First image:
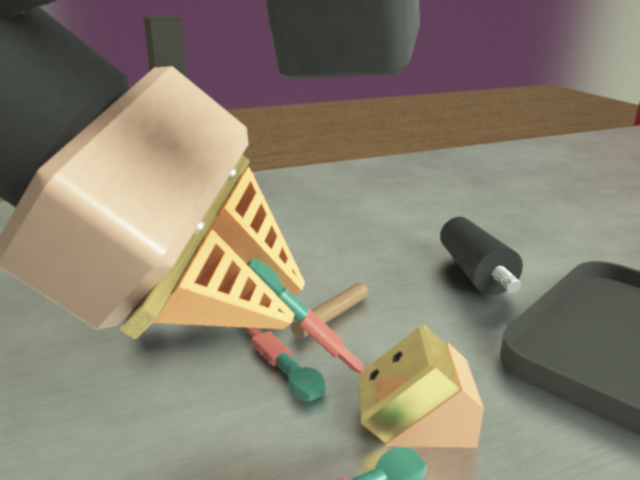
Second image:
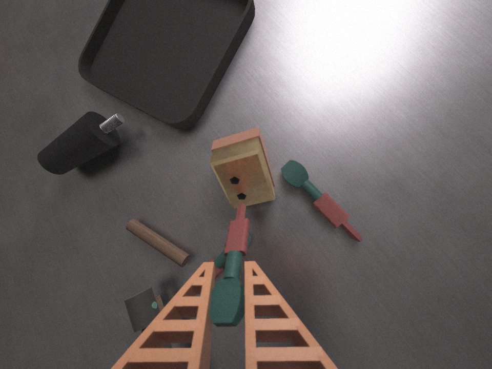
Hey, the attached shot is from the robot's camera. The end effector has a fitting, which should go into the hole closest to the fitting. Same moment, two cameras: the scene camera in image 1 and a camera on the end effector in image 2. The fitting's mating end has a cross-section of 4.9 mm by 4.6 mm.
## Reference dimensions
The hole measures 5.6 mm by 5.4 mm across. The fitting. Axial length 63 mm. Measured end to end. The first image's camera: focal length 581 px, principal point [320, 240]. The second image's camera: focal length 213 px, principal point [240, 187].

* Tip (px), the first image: [362, 370]
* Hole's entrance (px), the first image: [374, 374]
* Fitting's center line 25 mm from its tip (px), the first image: [318, 330]
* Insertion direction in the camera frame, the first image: [0.71, 0.64, 0.29]
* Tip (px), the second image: [242, 204]
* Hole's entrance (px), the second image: [241, 196]
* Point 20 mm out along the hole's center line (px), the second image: [241, 221]
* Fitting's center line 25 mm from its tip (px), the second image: [237, 239]
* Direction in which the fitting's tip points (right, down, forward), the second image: [0.11, -0.65, 0.76]
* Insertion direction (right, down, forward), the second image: [0.02, -0.62, 0.78]
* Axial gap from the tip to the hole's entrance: 4.7 mm
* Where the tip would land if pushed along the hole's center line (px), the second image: [242, 198]
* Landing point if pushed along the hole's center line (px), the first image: [370, 377]
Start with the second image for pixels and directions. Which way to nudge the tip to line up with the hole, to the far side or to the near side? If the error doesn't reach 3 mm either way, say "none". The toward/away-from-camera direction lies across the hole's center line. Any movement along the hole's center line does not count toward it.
none
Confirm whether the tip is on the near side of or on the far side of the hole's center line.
Far side
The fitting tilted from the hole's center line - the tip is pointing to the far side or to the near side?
Near side
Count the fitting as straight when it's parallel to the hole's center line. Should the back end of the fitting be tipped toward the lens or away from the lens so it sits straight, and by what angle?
Toward the lens, 2°
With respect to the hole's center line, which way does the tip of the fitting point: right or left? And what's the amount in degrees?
Right, 5 deg
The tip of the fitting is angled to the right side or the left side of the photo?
It is angled to the right side.
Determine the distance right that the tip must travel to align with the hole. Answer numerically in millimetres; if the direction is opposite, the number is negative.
-0.6
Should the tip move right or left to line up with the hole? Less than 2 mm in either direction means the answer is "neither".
neither
